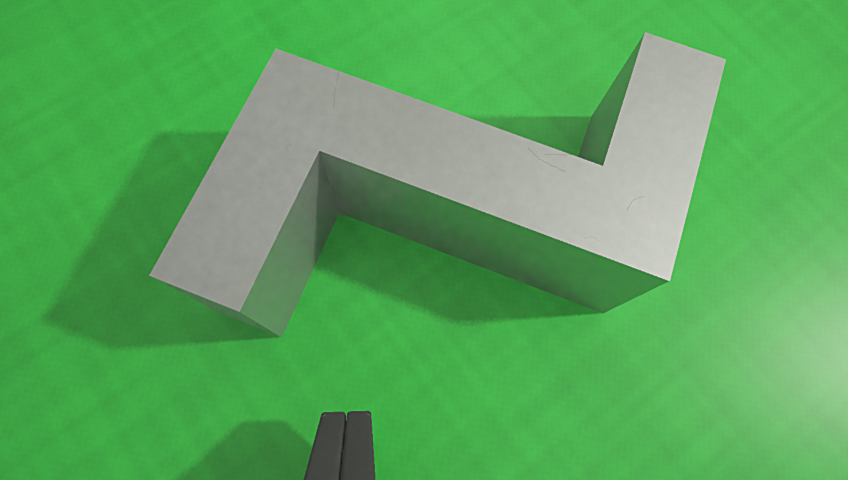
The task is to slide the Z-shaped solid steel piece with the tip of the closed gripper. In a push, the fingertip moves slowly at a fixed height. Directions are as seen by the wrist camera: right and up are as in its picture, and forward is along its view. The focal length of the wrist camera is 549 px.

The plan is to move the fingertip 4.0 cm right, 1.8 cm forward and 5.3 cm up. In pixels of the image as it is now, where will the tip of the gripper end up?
[545, 171]

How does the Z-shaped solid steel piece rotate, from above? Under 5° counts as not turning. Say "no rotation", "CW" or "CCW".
CCW
